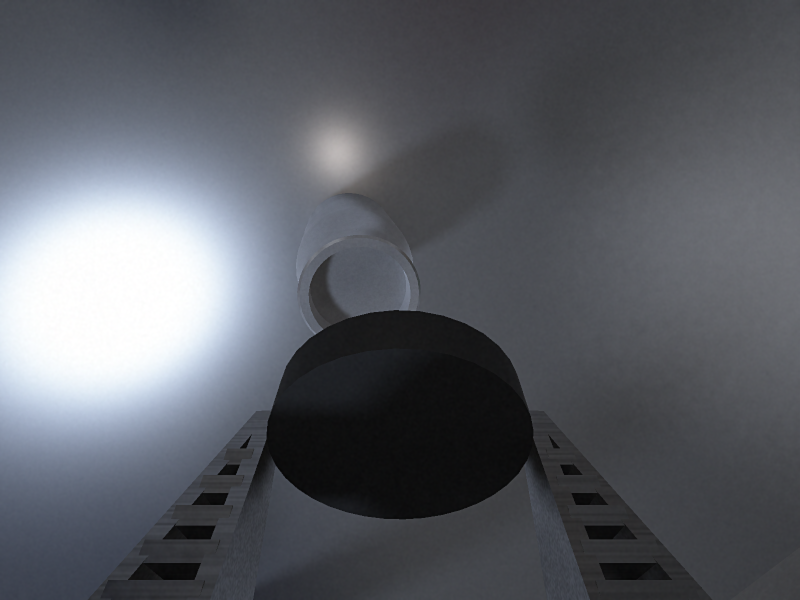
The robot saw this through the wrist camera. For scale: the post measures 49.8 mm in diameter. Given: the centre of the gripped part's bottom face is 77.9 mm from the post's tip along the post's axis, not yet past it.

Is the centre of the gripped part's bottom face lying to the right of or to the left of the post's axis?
right
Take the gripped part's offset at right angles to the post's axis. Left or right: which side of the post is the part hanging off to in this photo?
right
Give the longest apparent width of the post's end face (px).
119
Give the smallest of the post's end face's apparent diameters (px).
111
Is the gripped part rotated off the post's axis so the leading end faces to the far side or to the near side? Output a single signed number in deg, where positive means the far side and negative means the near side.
-13
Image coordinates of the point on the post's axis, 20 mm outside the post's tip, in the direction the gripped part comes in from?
(363, 315)
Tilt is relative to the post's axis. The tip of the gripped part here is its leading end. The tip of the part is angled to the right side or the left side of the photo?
It is angled to the right side.
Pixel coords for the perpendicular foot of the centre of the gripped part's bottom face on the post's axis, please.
(380, 408)
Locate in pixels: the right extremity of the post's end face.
(418, 284)
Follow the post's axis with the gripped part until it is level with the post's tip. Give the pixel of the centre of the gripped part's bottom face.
(371, 295)
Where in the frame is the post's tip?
(360, 296)
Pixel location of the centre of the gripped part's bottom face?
(399, 405)
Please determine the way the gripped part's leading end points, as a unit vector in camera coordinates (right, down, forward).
[0.00, -0.56, 0.83]
